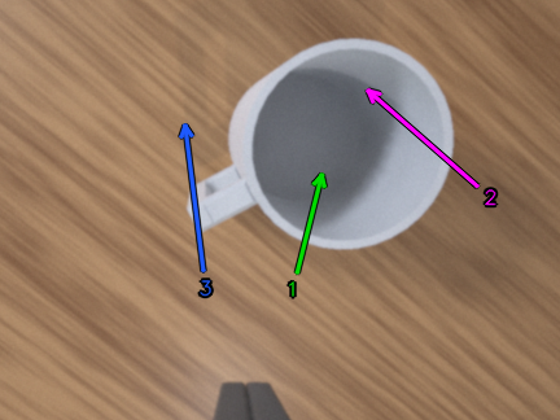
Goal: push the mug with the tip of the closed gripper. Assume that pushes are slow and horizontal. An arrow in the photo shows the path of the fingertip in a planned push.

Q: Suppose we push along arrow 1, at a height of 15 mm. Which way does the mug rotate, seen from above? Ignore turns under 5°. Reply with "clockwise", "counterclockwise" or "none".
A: counterclockwise
